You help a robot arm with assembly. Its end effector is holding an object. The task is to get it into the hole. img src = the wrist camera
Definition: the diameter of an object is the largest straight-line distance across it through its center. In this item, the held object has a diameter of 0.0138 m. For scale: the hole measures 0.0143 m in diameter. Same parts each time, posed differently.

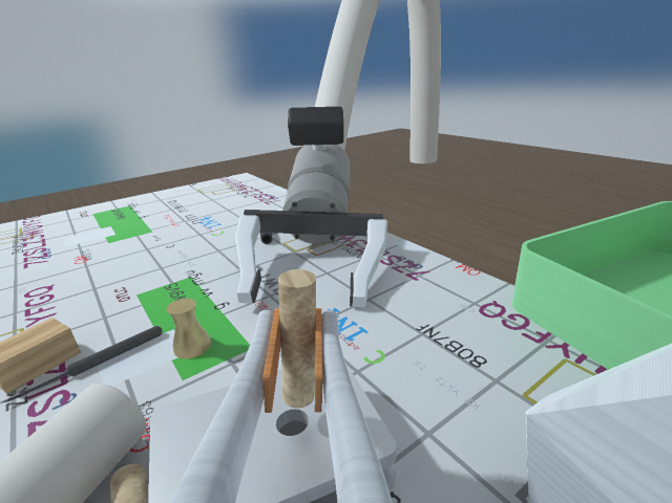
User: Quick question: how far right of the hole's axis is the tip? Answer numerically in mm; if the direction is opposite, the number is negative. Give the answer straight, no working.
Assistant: +4.3

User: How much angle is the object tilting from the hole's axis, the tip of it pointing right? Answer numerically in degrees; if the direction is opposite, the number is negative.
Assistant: -5.1

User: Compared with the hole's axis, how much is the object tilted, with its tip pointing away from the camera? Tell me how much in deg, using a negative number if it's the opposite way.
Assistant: -0.2

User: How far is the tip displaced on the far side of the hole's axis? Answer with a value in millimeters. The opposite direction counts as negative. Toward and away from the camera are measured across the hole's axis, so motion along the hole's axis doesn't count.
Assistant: +1.9

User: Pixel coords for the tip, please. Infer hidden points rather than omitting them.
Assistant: [298, 395]

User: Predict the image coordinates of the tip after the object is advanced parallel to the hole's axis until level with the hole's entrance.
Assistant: [301, 416]

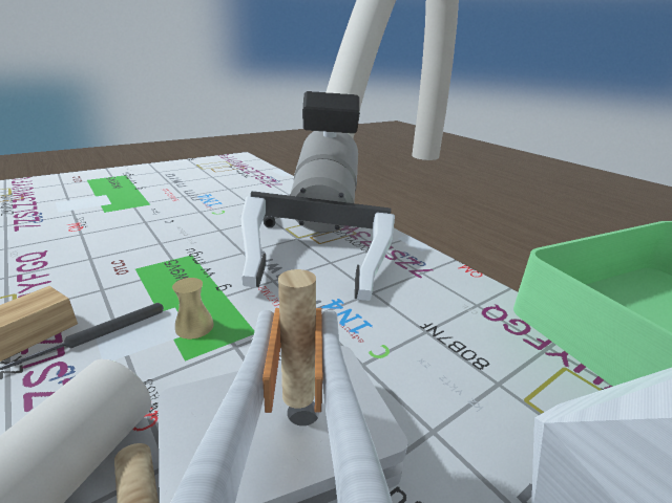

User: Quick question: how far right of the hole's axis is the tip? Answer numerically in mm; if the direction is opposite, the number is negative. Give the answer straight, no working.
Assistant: -2.1

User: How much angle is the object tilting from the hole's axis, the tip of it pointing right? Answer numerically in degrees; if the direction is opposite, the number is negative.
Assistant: +0.2

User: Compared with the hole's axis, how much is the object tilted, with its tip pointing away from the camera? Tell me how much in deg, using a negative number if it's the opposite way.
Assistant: -3.0

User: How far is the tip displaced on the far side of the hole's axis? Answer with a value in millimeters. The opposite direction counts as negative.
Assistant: +1.6

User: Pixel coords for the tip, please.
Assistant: [298, 395]

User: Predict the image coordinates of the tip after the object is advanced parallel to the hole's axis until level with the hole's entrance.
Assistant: [298, 409]

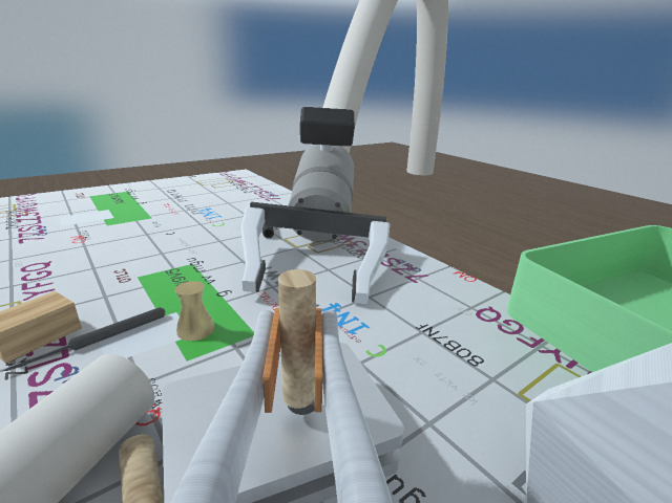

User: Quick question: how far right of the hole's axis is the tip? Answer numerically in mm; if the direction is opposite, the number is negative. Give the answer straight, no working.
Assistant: -1.9

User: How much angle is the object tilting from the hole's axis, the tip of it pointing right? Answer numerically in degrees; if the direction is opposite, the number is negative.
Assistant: 0.0

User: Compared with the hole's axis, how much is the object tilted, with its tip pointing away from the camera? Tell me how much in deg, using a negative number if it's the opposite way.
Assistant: 0.0

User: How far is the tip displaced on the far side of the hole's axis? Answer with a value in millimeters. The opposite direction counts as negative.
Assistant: -4.8

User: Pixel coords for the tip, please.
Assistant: [298, 395]

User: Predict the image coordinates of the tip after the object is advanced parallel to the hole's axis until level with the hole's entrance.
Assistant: [298, 410]

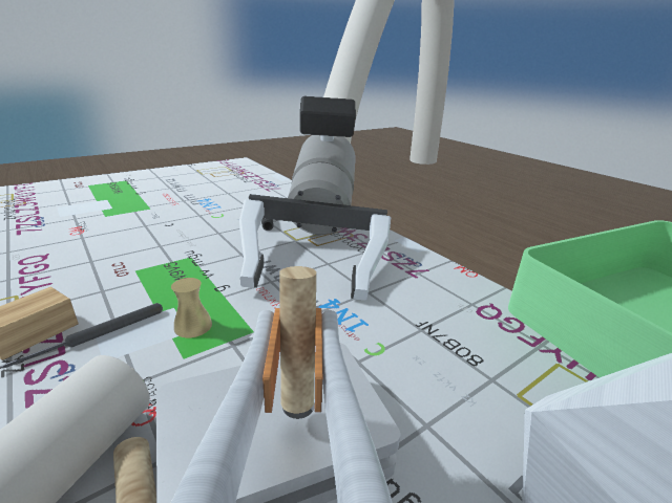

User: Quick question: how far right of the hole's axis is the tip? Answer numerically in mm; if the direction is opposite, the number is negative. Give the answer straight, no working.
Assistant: -0.4

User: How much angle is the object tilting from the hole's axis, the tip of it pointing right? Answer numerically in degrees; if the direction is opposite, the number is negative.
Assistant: -1.0

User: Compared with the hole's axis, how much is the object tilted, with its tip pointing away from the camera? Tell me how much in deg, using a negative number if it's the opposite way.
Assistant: -10.2

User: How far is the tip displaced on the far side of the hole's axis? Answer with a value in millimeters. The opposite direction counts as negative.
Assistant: -7.2

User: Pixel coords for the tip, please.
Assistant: [297, 402]

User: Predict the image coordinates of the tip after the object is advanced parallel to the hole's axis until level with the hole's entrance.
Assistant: [297, 419]

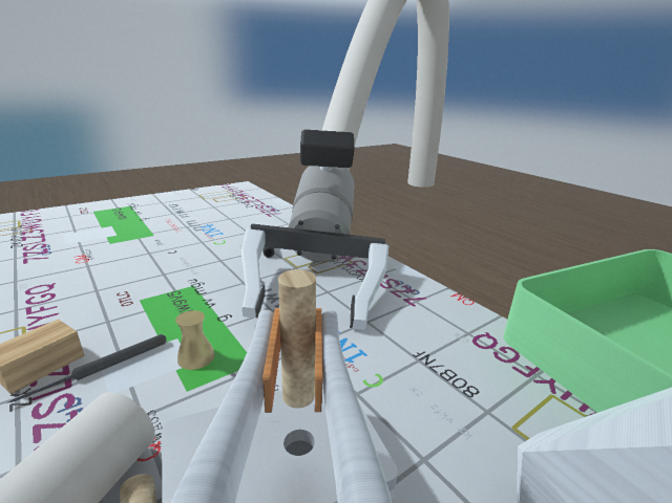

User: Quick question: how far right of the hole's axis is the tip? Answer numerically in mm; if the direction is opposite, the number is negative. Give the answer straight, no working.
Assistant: 0.0

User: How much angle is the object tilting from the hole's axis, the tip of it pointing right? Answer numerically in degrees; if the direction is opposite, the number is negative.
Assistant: 0.0

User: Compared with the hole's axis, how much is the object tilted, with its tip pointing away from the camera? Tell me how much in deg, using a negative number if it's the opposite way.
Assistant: 0.0

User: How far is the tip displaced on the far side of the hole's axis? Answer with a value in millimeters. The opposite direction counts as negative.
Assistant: 0.0

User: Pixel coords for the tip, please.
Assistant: [298, 395]

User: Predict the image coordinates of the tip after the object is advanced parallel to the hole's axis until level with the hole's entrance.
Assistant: [299, 442]

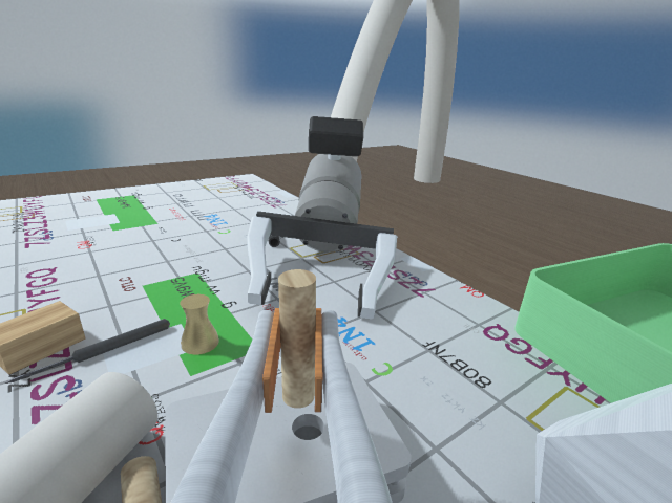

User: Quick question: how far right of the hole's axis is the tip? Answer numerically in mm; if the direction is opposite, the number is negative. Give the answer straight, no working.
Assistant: -4.3

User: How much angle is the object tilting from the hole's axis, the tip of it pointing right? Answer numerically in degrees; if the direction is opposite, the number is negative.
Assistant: +0.9

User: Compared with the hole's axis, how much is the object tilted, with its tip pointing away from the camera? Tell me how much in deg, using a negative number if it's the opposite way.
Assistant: +0.1

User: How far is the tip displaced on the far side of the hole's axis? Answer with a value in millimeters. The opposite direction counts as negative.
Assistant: +2.3

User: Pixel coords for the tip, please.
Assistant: [298, 395]

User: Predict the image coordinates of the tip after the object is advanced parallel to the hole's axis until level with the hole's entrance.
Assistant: [298, 422]
